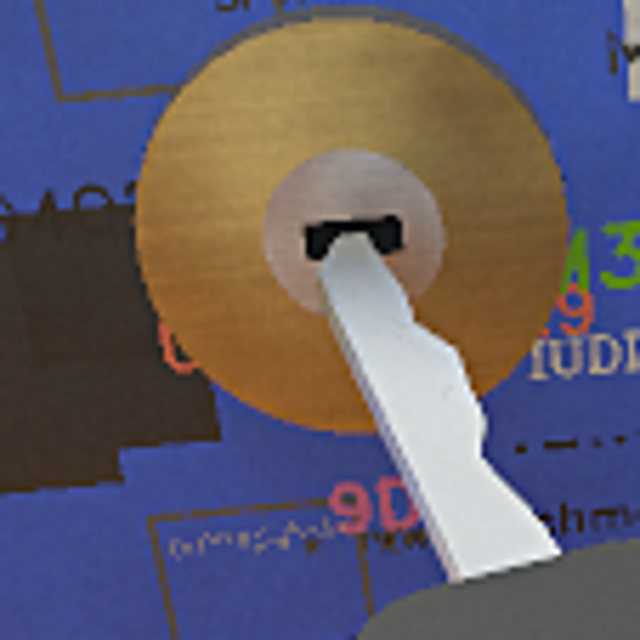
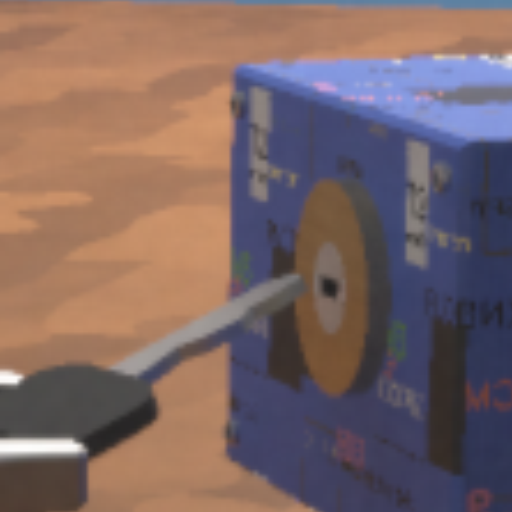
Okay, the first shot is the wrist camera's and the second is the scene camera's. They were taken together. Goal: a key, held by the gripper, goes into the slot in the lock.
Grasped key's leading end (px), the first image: (350,248)
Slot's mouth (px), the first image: (353,237)
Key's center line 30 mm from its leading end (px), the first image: (510,573)
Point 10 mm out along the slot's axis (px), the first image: (350,295)
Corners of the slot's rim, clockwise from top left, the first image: (302,223), (399,214), (404,252), (307,261)
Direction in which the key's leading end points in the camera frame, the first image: [-0.38, -0.77, 0.51]
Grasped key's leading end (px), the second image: (301,282)
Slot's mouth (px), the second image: (329,287)
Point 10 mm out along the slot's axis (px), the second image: (257,290)
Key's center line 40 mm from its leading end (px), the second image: (65,412)
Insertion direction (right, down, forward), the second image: [1.00, -0.04, 0.06]
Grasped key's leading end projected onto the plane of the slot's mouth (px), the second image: (329,281)
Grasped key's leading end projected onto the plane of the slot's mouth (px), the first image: (351,226)

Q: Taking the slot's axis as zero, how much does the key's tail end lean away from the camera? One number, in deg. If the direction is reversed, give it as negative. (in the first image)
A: 19

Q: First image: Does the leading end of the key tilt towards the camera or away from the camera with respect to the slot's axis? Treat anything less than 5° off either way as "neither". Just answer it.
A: Towards

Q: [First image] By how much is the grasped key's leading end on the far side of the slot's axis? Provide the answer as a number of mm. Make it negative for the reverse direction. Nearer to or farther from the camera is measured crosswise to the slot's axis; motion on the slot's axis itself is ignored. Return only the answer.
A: -1

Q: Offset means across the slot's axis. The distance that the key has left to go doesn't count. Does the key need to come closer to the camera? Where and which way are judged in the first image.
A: No.

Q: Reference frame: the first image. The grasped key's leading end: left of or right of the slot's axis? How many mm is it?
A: 0 mm

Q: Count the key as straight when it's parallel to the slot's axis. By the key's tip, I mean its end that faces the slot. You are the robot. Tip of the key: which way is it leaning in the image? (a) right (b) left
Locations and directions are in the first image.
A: b

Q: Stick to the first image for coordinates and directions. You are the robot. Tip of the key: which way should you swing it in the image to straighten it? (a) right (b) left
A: a

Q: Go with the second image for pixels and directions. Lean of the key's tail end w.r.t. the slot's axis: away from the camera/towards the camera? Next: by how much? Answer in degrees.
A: Towards, 15°

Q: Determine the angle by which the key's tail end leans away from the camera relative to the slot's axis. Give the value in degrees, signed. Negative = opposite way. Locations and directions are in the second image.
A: -15
